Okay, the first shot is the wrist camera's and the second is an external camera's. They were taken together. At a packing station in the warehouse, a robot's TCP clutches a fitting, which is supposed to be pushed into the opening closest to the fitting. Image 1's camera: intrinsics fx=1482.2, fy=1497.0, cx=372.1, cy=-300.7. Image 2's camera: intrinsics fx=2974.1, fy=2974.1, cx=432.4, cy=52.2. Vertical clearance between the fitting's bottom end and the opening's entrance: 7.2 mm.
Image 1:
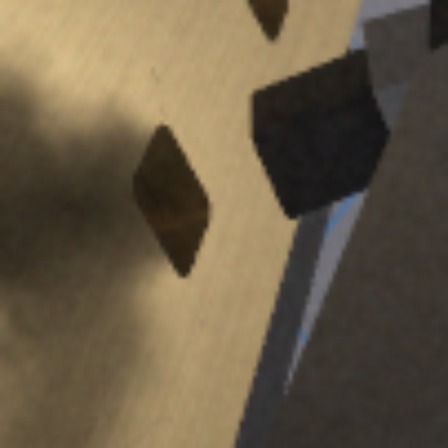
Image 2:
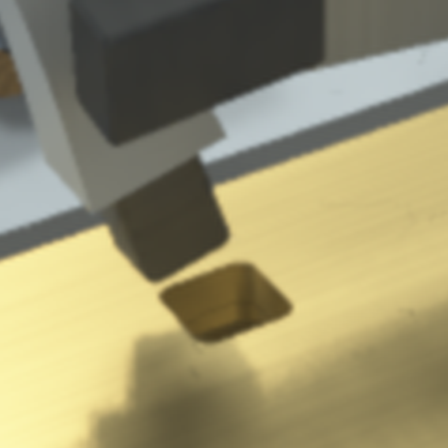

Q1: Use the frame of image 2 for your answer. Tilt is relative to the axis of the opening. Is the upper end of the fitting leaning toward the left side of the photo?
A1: Yes
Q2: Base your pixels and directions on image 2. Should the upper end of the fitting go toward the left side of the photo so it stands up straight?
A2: No
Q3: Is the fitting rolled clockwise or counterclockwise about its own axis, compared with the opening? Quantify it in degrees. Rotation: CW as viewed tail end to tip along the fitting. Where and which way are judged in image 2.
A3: 1.6° clockwise
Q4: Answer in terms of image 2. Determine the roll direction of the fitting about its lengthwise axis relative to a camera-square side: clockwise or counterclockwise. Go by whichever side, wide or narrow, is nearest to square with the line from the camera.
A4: Counterclockwise
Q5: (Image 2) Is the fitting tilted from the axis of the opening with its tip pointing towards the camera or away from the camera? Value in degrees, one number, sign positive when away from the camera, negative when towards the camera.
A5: 2.6
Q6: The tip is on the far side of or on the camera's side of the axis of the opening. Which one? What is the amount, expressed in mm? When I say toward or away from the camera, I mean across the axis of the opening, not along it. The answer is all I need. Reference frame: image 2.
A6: 0.6 mm to the camera's side
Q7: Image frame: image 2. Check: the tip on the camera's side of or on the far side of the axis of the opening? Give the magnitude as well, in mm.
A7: 0.6 mm to the camera's side
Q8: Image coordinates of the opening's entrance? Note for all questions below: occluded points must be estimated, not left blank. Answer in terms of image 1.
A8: (173, 198)
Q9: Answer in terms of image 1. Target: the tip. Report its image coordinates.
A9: (268, 155)
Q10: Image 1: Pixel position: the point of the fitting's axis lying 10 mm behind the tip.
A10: (382, 110)
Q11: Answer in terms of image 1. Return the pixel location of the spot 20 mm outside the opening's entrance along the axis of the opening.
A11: (397, 125)
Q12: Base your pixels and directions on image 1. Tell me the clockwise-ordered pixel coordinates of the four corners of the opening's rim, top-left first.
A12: (162, 114), (214, 207), (184, 287), (127, 188)
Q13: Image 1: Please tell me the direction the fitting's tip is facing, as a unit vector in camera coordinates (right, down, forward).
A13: [-0.93, 0.37, 0.00]
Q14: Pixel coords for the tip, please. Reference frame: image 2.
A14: (173, 242)
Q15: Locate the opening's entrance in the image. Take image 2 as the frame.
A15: (225, 301)
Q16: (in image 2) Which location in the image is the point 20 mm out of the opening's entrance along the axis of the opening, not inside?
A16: (215, 110)
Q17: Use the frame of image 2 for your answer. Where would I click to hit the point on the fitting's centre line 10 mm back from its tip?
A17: (137, 154)
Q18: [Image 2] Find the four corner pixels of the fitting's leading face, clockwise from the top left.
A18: (114, 244), (193, 198), (234, 240), (153, 287)
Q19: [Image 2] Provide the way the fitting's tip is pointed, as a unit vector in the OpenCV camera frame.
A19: [0.25, 0.78, 0.58]
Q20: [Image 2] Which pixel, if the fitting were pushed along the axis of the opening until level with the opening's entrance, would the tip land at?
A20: (178, 309)
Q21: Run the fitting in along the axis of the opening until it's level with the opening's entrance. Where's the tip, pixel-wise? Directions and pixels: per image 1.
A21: (193, 180)
